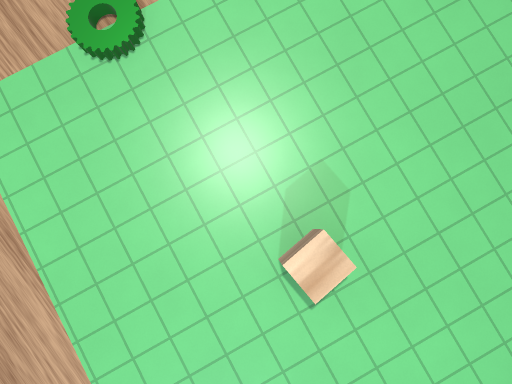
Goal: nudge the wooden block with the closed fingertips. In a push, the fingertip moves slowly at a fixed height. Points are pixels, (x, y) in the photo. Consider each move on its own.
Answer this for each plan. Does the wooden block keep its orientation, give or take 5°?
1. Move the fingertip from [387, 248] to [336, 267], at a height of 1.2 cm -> No.
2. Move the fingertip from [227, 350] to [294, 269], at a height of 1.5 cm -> No.
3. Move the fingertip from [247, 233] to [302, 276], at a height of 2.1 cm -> No.
